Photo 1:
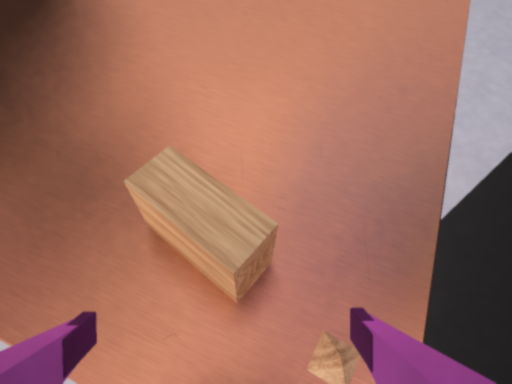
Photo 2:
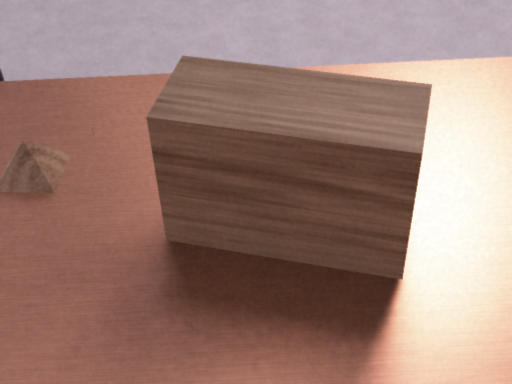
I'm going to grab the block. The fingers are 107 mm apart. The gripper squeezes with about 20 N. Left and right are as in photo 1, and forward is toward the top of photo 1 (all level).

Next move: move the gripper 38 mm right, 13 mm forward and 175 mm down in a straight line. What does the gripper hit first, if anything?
The pyramid
